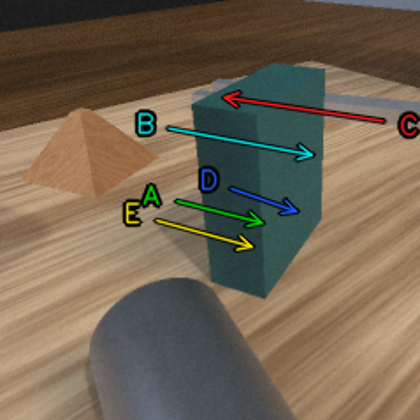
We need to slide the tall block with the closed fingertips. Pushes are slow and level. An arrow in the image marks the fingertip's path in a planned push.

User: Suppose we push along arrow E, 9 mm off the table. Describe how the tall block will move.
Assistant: It slides, and turns counterclockwise by about 20° (seen from above).
